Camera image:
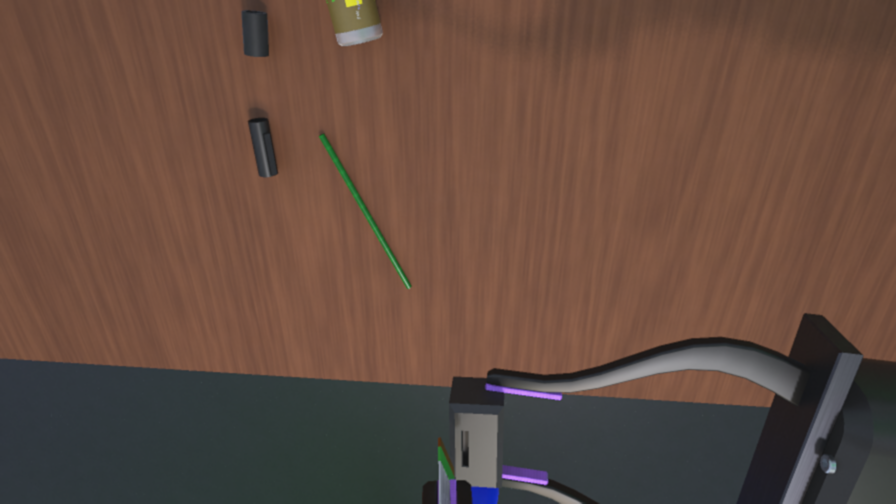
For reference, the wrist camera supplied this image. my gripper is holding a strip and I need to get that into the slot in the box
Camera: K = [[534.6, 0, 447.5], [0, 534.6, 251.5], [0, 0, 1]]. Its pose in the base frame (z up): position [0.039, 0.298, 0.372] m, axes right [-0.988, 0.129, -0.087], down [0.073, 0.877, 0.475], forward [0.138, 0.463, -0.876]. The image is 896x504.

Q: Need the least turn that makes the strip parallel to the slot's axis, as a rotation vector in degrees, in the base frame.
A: [0, 7, 1]

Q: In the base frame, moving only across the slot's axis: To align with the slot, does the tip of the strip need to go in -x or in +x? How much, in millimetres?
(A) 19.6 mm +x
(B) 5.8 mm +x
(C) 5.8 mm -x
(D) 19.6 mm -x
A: C

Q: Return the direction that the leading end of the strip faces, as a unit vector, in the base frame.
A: [0.12, 0.11, -0.99]

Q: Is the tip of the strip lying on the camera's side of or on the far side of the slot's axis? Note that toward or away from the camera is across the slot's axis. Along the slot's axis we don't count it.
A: Far side

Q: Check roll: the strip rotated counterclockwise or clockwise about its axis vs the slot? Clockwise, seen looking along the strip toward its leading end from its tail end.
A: Counterclockwise

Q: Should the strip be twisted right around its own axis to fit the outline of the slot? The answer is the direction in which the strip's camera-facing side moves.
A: Yes

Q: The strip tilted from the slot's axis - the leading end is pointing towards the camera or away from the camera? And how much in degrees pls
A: Away, 1.3°
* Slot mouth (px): (464, 449)
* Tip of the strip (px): (446, 453)
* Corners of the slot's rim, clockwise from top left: (461, 431), (467, 431), (467, 466), (462, 466)
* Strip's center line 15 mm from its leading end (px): (447, 490)
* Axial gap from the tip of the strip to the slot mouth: 1.6 mm
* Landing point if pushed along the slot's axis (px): (446, 449)
